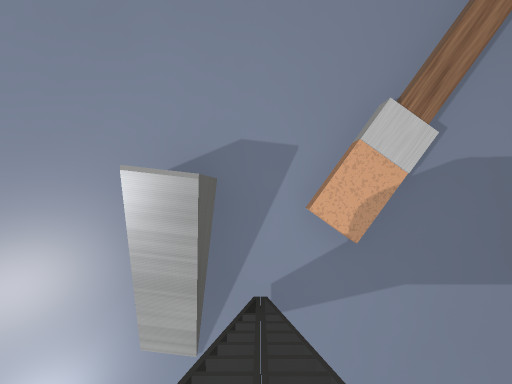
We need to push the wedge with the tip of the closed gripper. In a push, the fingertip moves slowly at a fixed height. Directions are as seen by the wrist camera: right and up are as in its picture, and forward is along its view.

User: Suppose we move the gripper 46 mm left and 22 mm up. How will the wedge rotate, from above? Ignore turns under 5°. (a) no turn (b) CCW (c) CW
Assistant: c
